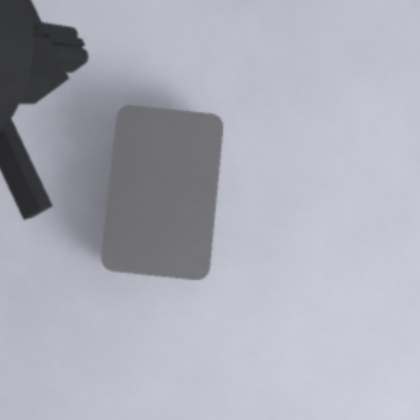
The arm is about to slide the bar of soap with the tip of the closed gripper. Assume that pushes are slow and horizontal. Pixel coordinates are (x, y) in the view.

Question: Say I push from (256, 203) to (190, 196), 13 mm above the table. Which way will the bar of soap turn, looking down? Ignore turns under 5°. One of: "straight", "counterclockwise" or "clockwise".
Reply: straight
